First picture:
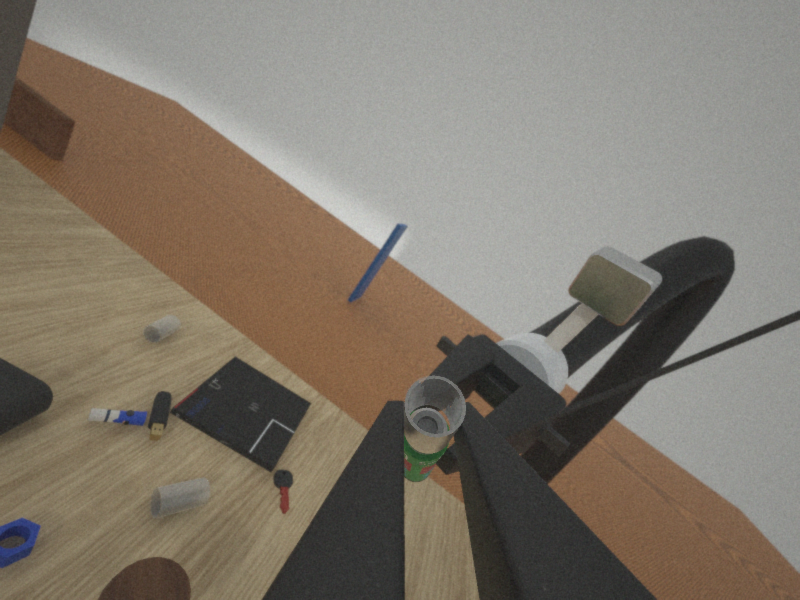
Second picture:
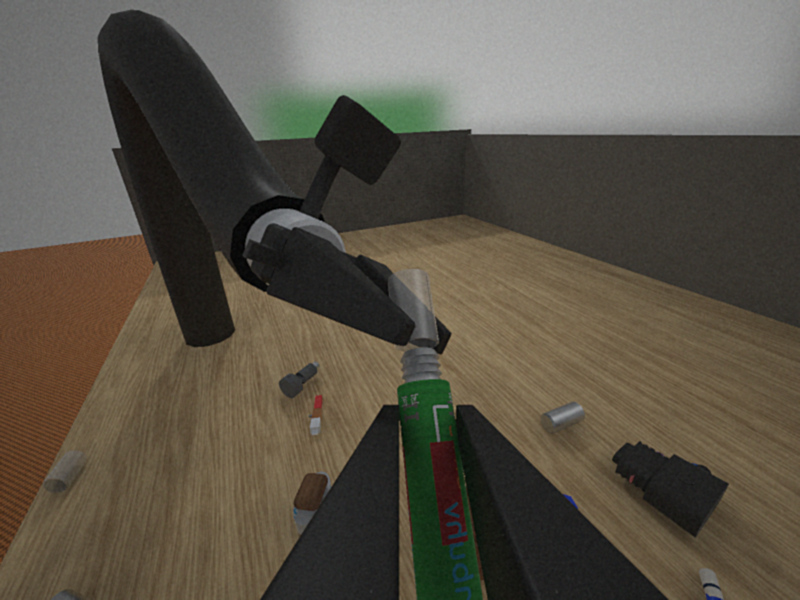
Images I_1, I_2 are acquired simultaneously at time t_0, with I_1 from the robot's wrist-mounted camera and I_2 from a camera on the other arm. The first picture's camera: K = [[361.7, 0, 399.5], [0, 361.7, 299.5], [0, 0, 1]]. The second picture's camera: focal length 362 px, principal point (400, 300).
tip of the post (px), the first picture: (427, 426)
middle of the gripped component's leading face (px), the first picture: (428, 427)
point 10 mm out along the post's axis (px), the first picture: (429, 421)
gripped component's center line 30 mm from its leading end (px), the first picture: (434, 408)
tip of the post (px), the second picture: (418, 352)
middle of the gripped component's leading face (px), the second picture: (416, 345)
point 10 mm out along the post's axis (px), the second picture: (416, 330)
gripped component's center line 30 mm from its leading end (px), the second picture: (409, 285)
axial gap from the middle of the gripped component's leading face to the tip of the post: 3 mm
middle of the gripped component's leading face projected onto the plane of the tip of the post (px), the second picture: (417, 352)
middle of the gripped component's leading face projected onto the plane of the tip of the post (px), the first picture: (427, 428)
